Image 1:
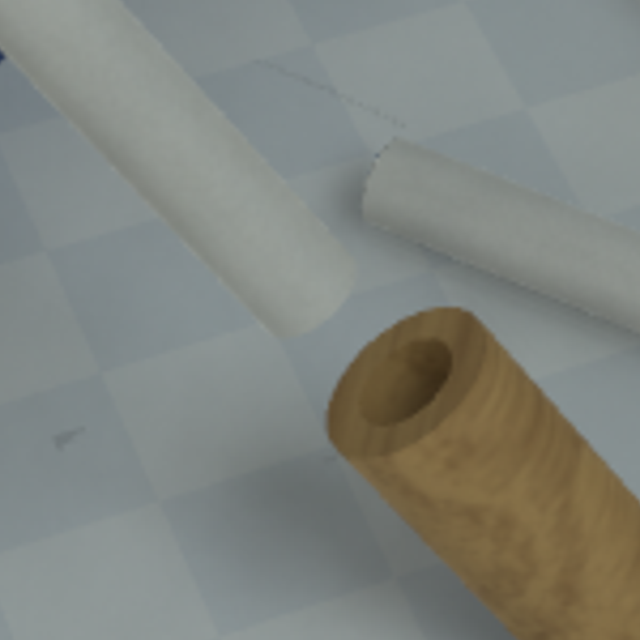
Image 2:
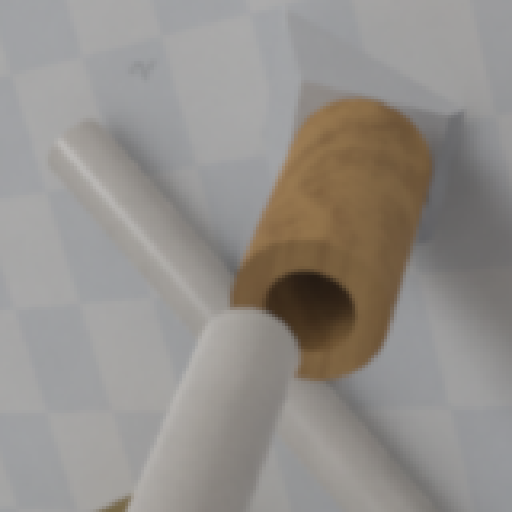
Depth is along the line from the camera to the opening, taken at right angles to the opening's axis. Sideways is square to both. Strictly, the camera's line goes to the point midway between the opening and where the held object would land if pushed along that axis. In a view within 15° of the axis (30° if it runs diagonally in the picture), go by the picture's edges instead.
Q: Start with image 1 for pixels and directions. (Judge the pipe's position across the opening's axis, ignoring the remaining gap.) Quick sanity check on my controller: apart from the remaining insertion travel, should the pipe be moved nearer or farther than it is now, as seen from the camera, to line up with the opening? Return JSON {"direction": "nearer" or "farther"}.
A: {"direction": "farther"}
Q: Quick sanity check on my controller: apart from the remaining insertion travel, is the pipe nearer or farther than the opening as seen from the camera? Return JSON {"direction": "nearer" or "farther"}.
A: {"direction": "nearer"}
